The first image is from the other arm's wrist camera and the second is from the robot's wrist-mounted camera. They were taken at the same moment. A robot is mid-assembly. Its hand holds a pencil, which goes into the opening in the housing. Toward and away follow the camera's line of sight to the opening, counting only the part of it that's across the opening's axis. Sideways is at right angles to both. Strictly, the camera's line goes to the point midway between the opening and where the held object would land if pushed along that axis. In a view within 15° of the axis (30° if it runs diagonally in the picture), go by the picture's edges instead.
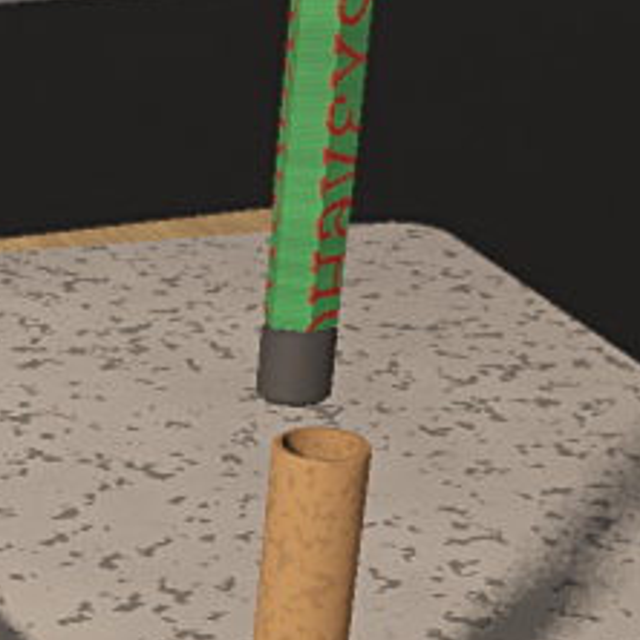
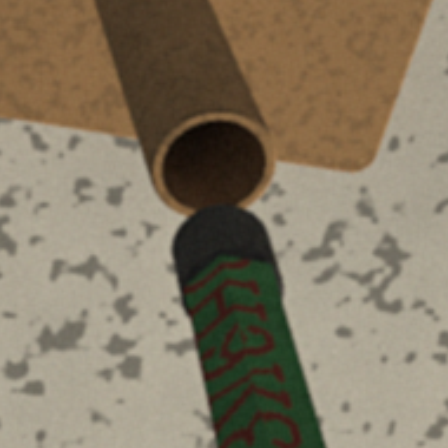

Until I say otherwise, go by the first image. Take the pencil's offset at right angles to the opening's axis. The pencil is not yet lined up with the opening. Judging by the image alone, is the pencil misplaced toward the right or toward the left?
Toward the left
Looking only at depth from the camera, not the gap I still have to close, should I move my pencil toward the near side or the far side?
Toward the far side.
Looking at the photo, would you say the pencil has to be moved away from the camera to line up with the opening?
Yes
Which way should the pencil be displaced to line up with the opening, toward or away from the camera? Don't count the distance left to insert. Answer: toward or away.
away
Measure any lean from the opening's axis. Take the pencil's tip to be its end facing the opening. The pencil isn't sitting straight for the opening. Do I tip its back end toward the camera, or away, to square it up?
Toward
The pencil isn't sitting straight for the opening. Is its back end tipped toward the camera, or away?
Away
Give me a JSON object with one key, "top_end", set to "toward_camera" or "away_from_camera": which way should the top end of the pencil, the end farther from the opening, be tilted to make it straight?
{"top_end": "toward_camera"}
